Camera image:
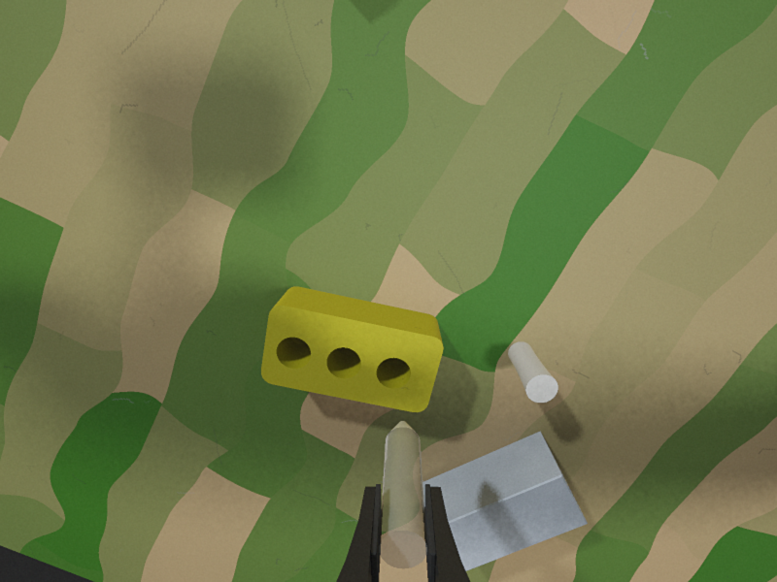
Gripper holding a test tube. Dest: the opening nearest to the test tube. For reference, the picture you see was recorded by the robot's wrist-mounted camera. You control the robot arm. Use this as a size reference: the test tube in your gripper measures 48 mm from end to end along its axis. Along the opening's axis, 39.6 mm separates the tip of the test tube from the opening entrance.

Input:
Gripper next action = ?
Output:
Move the test tube 3.6 mm left and 2.7 mm away from the camera. Then guide it straight in.
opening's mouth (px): (393, 373)
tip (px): (402, 424)
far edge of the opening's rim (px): (393, 388)
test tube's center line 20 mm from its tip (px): (402, 465)
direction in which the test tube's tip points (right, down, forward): [0.02, -0.28, 0.96]
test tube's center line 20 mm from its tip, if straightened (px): (403, 466)
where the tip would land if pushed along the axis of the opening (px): (402, 367)
